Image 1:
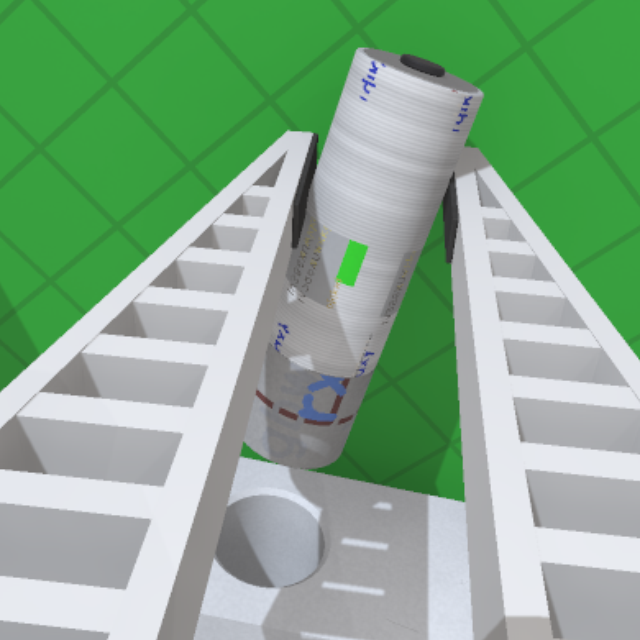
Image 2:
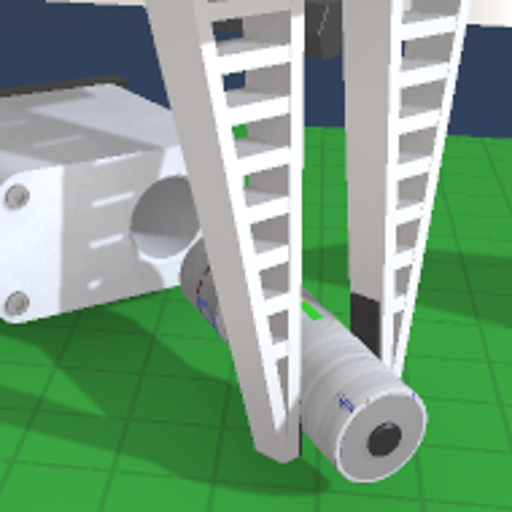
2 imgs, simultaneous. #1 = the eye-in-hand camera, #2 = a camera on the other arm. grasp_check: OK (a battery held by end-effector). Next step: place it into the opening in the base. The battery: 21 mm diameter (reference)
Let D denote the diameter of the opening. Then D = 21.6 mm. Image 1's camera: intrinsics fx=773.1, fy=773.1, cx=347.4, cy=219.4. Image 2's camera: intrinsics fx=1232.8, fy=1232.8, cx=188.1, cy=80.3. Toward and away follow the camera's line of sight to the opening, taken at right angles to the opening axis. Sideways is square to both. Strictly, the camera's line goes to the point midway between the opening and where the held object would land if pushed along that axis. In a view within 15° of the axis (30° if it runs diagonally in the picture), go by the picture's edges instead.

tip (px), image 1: (288, 431)
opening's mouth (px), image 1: (269, 534)
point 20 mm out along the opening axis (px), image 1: (285, 454)
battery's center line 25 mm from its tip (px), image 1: (330, 315)
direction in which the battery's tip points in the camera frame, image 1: [-0.32, 0.89, 0.32]
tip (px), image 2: (218, 267)
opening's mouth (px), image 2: (170, 219)
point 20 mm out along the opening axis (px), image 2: (215, 246)
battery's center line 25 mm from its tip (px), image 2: (268, 319)
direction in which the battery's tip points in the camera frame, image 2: [-0.43, -0.34, 0.84]
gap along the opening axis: 21 mm
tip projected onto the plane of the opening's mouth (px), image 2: (171, 237)
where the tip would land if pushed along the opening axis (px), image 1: (272, 513)

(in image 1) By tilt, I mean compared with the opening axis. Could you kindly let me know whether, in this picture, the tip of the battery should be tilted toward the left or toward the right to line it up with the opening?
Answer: The tip should be tilted toward the right.

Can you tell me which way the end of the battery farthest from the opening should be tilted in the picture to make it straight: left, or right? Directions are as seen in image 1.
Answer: Left

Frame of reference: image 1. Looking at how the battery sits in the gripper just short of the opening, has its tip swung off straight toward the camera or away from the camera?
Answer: Its tip has swung 6° toward the camera.

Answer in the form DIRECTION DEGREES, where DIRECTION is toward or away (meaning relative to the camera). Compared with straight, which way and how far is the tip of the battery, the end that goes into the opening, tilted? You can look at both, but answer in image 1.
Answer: toward 6

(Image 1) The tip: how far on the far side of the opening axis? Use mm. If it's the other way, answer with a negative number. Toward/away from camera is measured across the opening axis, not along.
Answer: +5

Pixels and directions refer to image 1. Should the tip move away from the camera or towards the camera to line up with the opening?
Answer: towards
